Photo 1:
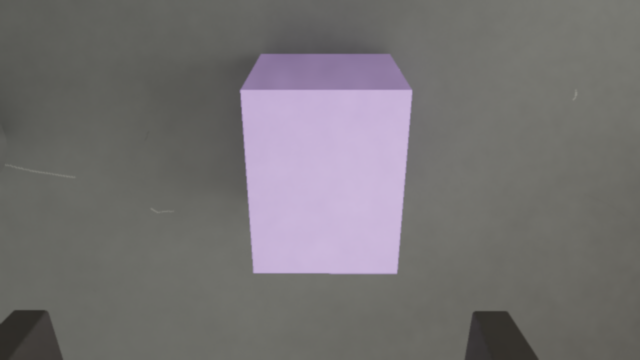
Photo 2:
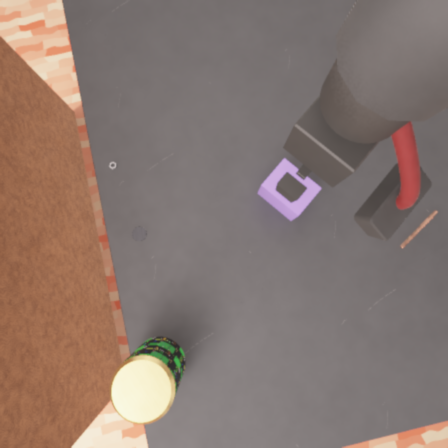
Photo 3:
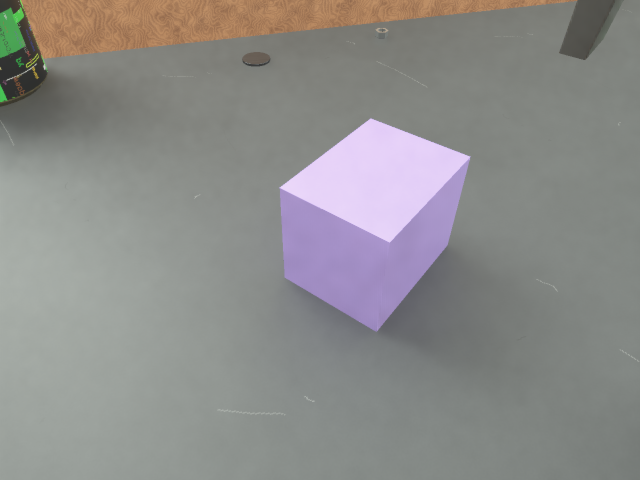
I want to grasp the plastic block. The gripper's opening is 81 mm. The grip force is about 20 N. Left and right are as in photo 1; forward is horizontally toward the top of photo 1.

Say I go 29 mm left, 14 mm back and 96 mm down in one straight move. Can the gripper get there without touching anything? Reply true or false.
false
